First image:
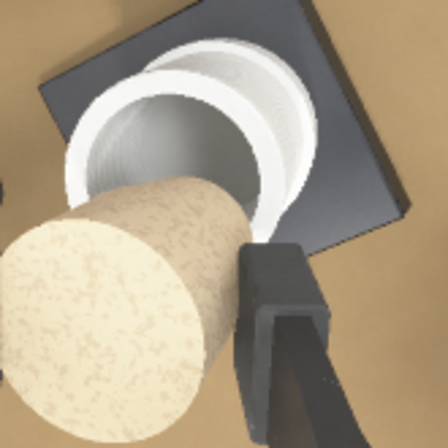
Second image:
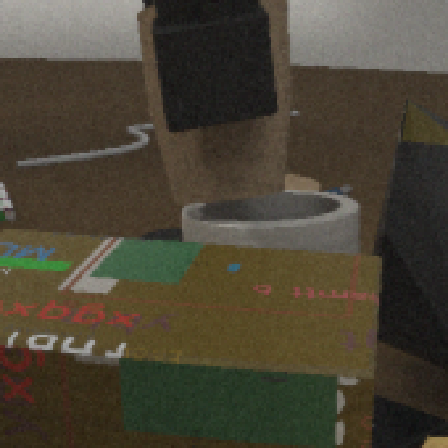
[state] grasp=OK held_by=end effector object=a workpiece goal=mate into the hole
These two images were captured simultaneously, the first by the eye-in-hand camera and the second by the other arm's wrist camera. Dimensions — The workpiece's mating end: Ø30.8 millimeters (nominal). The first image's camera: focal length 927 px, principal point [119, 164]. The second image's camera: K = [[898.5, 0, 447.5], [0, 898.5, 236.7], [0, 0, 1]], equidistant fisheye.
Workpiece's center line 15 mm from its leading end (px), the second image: [222, 127]
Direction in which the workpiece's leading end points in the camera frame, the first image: [0.39, -0.24, 0.89]

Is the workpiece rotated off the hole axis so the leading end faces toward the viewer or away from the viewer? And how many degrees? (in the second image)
Toward, 7°

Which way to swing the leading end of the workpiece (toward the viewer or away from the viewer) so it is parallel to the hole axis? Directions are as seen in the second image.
Away
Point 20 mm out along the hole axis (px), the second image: [268, 116]
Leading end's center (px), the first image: [188, 240]
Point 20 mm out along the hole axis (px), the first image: [143, 209]
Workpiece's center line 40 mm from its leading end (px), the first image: [92, 331]

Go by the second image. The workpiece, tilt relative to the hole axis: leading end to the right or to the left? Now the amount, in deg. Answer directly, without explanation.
Right, 4°
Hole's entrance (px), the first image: [170, 181]
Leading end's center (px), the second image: [229, 196]
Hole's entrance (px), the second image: [270, 206]
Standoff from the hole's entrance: 3 mm
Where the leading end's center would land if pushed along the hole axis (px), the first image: [192, 235]

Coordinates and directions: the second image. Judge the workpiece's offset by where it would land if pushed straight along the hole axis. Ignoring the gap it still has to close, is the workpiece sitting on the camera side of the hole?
Yes

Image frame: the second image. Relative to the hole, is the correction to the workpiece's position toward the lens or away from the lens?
Away from the lens
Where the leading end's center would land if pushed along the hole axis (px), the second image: [230, 212]
